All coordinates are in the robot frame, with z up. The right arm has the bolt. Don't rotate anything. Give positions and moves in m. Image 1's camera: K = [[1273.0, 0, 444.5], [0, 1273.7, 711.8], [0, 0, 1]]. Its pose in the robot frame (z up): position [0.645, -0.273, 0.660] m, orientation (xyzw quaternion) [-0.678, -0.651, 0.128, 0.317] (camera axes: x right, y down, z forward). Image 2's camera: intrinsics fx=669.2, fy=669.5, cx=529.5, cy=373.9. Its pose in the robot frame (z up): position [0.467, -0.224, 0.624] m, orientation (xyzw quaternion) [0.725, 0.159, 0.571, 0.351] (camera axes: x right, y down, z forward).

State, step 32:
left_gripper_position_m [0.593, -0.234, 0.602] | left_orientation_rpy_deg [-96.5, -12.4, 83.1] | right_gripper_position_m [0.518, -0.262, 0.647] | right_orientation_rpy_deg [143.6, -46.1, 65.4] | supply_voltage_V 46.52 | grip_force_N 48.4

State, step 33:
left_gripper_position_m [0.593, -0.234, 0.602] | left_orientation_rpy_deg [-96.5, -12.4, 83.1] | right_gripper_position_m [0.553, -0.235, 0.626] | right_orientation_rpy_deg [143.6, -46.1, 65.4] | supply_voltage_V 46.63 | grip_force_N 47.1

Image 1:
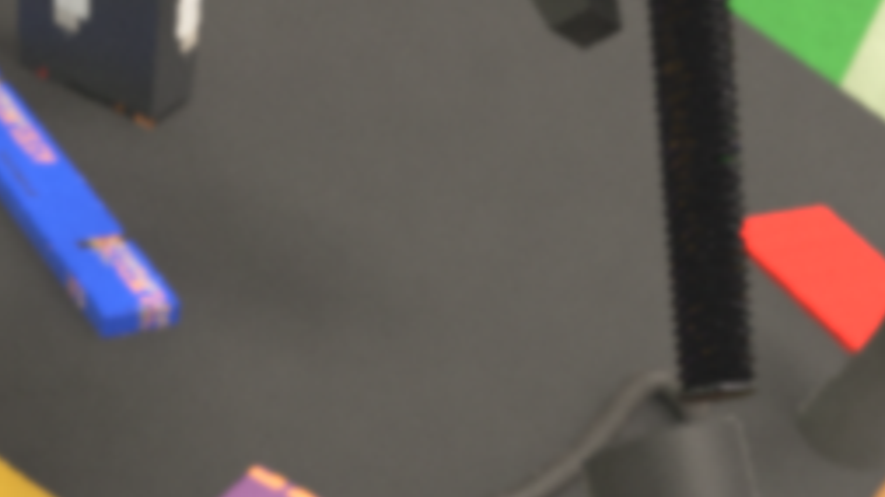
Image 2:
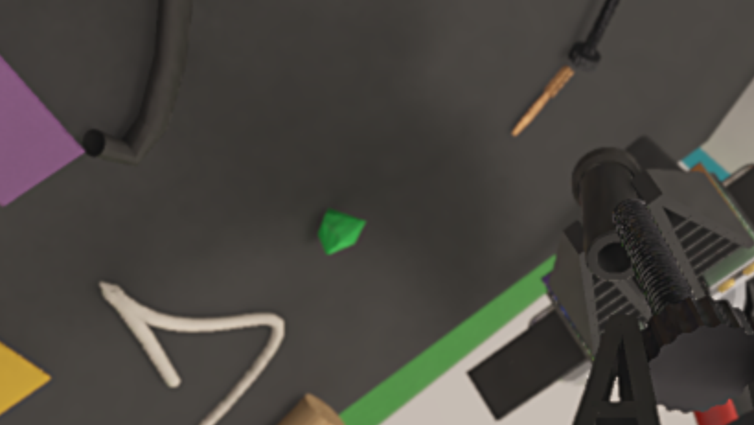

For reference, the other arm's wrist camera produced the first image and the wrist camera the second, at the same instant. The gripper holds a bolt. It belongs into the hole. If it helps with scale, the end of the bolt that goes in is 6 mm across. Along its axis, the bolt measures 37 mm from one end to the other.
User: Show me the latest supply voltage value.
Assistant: 46.63 V
